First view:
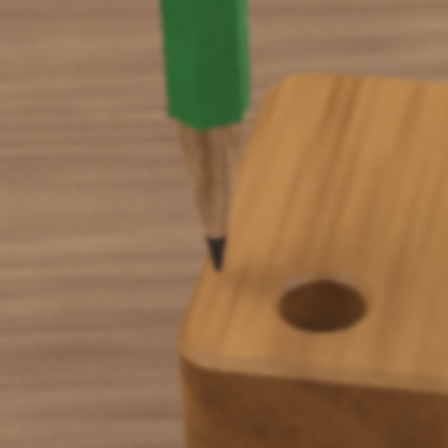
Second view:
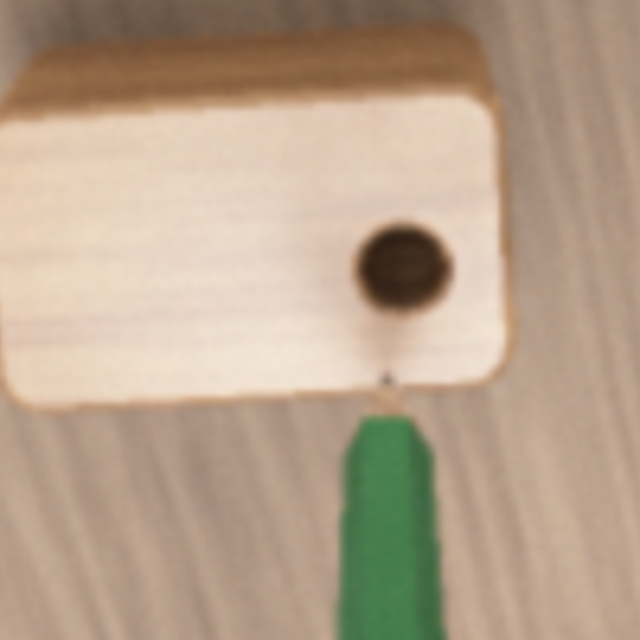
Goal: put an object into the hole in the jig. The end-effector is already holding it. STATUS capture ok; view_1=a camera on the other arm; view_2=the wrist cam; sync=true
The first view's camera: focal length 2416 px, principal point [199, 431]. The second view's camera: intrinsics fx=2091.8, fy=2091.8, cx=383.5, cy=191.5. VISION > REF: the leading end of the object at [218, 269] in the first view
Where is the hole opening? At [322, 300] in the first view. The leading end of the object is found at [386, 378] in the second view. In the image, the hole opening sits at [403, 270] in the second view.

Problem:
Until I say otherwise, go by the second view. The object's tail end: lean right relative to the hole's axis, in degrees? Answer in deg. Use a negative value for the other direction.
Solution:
0

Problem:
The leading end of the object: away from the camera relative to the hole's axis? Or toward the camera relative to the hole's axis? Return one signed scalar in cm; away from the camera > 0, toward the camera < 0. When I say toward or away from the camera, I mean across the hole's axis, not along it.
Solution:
1.3

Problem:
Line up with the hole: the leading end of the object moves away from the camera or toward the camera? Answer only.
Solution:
Toward
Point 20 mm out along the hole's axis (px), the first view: [319, 157]
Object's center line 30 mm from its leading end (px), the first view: [206, 48]
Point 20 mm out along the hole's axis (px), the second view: [405, 327]
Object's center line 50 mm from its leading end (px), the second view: [390, 567]
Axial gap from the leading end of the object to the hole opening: 0.1 cm
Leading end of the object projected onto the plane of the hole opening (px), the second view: [386, 374]
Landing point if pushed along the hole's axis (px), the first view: [218, 276]
